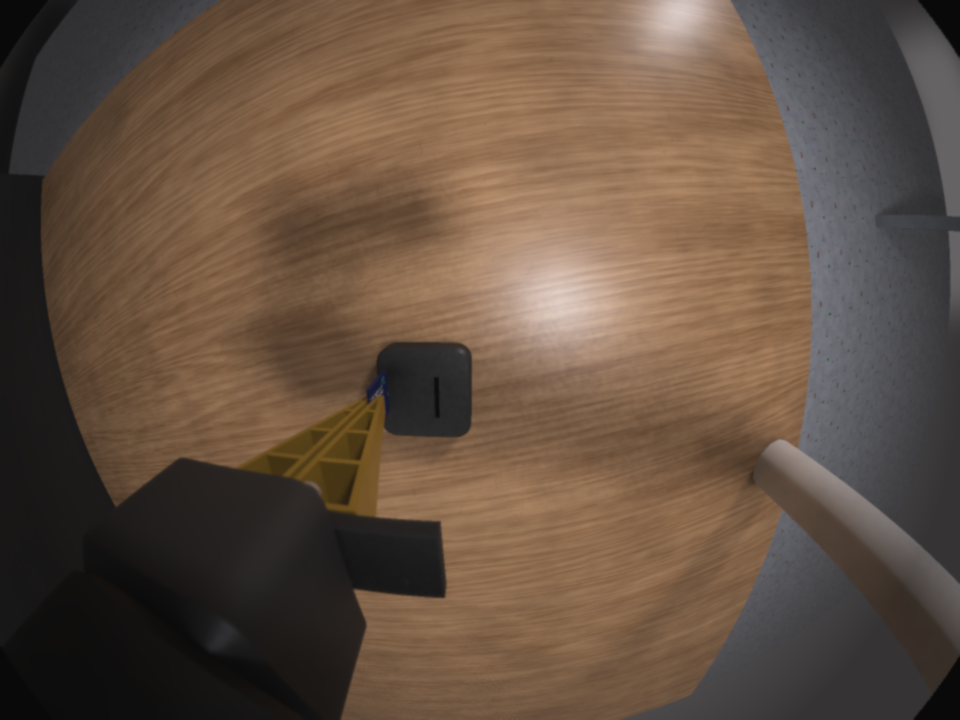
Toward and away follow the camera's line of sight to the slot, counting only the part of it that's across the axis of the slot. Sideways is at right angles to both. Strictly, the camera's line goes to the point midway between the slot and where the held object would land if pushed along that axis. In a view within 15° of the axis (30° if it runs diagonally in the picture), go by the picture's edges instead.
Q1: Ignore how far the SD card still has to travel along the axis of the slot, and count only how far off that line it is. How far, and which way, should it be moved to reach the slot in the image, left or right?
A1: 26.9 mm right
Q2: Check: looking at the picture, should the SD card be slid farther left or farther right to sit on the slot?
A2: Farther right
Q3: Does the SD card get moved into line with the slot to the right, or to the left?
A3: right
